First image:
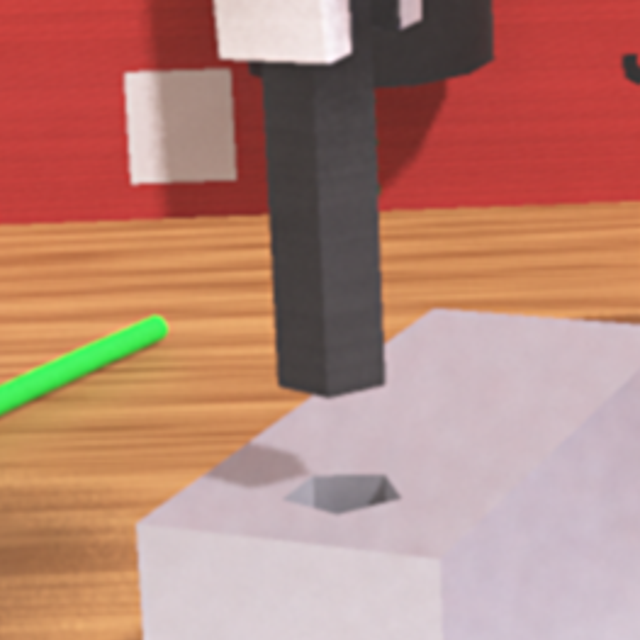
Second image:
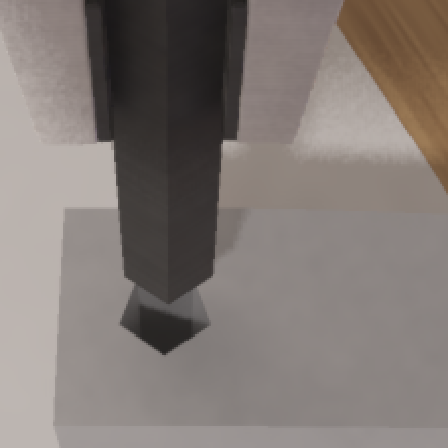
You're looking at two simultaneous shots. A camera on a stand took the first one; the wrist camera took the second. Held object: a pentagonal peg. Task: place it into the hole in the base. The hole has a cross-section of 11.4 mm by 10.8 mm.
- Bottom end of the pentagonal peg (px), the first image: (333, 382)
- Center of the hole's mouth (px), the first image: (343, 492)
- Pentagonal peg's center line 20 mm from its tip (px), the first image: (323, 175)
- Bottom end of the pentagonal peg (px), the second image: (168, 264)
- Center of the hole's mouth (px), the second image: (164, 311)
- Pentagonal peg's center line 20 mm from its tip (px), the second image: (167, 168)
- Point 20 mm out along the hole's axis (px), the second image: (163, 229)
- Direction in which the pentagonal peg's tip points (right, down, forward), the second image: [0.00, 0.31, 0.95]
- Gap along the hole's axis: 11 mm
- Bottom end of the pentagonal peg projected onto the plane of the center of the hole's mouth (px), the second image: (168, 305)
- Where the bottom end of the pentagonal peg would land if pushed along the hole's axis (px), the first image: (338, 489)

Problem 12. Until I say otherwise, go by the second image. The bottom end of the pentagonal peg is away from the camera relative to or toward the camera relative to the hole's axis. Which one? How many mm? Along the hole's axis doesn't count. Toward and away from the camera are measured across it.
Away, 1 mm

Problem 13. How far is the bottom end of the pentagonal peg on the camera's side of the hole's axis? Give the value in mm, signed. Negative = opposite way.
-1

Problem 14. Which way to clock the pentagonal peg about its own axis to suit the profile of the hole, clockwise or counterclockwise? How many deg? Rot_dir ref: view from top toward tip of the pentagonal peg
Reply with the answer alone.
Clockwise, 1°

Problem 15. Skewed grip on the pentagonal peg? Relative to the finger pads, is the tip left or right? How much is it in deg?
0°

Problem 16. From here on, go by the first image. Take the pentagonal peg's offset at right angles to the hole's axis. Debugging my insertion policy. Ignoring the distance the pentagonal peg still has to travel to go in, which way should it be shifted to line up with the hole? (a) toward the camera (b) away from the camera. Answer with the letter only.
a

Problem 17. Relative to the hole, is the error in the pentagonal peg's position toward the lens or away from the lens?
Away from the lens

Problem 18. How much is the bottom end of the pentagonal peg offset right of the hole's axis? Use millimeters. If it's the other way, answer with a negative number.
-1
